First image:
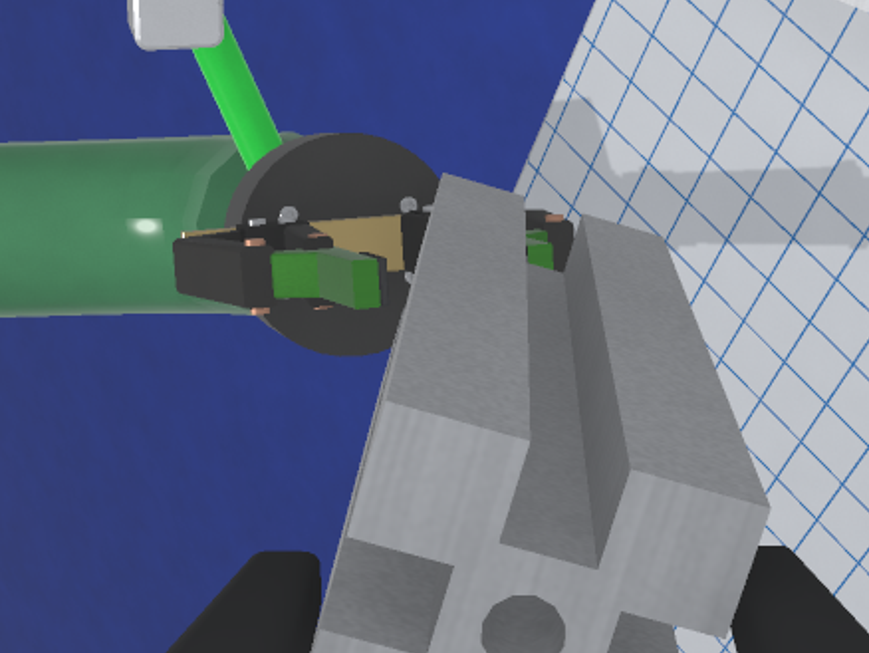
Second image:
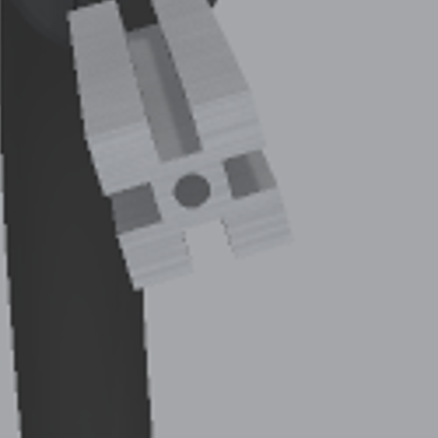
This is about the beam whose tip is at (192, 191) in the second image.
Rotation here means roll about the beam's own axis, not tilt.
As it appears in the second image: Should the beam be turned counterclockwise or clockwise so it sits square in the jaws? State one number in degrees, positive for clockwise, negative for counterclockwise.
17
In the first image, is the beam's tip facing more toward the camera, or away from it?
away
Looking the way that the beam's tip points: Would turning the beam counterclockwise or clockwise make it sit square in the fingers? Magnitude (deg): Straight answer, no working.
17° counterclockwise
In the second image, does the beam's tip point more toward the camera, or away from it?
toward
